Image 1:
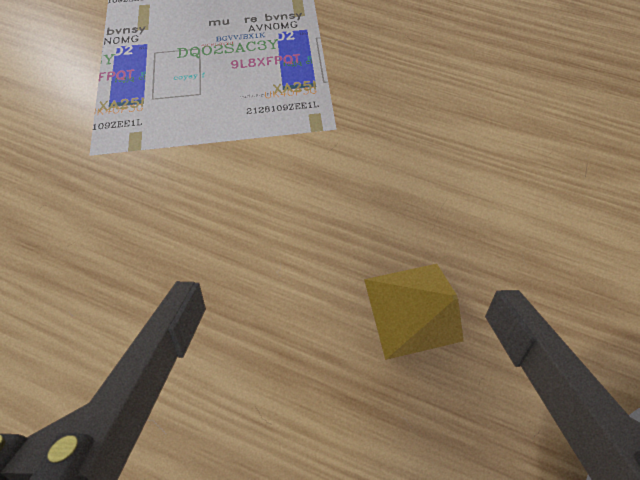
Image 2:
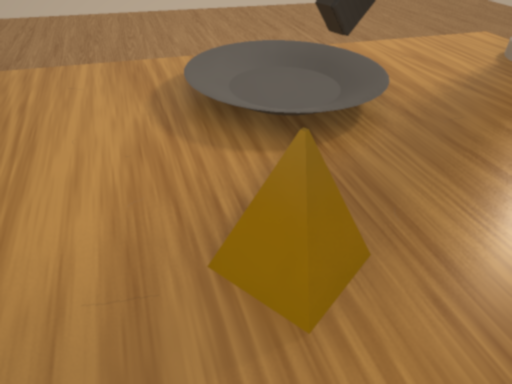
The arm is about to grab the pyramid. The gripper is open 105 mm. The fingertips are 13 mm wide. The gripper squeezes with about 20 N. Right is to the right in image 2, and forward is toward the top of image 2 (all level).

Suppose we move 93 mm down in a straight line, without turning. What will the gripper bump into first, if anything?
The pyramid
